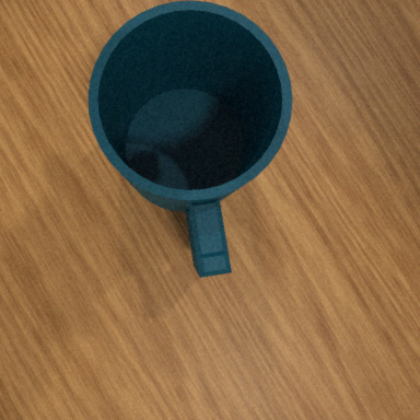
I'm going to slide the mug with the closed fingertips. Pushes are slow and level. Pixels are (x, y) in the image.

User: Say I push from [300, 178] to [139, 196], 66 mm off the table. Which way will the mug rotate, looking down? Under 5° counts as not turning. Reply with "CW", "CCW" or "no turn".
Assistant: CW
